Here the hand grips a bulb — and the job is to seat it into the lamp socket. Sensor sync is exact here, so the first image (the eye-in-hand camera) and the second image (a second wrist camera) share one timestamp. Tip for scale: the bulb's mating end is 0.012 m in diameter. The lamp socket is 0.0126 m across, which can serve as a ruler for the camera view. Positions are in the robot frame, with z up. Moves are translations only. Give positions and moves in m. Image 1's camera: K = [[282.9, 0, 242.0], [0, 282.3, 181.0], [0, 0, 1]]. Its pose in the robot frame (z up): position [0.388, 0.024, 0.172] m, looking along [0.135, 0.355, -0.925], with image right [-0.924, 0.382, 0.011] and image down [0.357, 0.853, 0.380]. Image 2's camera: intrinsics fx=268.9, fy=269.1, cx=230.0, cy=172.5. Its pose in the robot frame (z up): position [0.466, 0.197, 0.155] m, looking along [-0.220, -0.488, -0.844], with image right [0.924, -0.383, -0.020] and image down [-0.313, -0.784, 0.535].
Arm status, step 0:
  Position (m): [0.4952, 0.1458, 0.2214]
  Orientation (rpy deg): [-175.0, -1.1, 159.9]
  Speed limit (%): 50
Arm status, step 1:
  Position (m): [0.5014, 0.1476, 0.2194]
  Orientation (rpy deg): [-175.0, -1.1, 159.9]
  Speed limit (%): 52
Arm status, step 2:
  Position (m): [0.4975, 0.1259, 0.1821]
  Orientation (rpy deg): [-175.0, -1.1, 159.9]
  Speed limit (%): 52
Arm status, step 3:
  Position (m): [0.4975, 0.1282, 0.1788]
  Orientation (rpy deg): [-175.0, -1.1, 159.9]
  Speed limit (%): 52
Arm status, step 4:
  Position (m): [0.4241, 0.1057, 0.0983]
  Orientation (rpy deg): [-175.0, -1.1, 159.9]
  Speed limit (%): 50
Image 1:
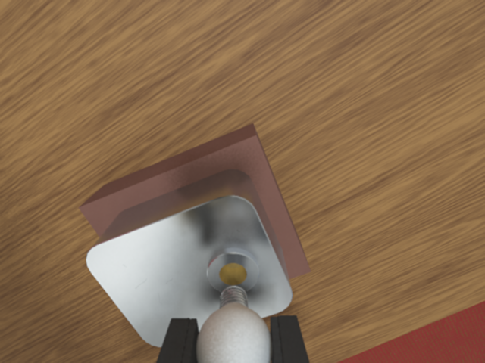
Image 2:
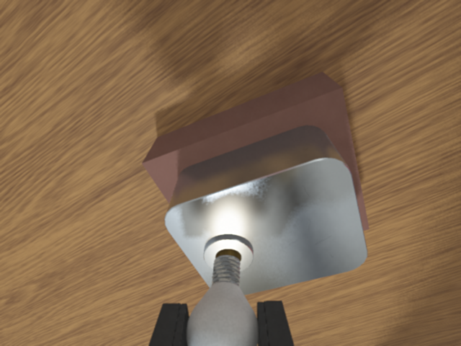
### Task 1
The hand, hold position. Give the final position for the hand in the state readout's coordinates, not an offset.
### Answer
[0.4241, 0.1057, 0.0983]
